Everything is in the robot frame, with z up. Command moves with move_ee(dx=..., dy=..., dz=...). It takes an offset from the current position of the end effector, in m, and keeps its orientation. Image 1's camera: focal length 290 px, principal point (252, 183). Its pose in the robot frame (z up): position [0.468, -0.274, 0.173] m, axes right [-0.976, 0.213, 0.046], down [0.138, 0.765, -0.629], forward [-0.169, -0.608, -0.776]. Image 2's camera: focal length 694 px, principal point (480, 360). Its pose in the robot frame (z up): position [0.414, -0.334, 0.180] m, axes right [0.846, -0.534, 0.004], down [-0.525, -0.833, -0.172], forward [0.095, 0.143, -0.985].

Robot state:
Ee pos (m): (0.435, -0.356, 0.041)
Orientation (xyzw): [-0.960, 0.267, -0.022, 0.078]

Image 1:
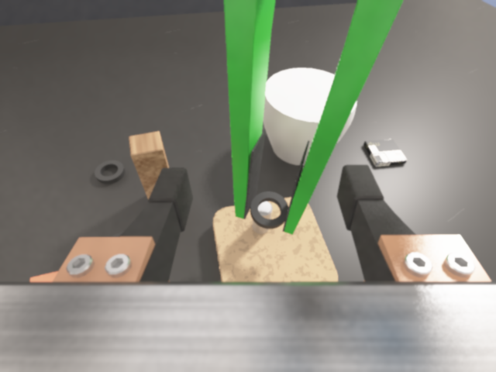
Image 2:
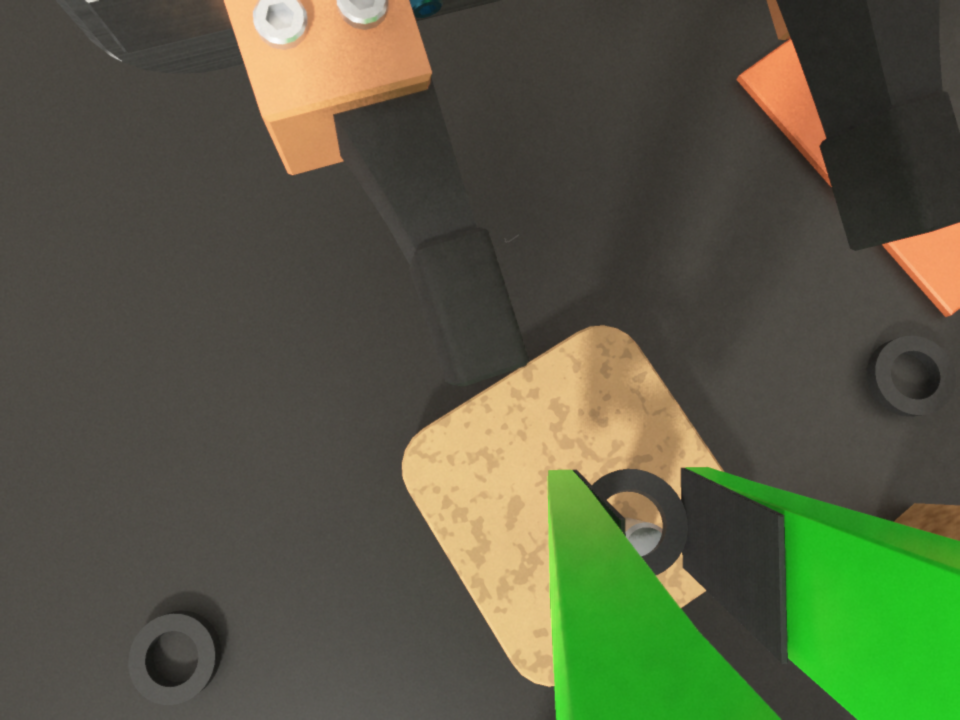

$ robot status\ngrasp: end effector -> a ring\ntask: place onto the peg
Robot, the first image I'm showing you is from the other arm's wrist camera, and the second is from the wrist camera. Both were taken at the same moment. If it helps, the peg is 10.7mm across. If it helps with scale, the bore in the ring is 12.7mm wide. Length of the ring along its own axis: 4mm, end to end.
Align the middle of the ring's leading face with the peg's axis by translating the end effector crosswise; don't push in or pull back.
move_ee(dx=0.001, dy=-0.007, dz=0.000)
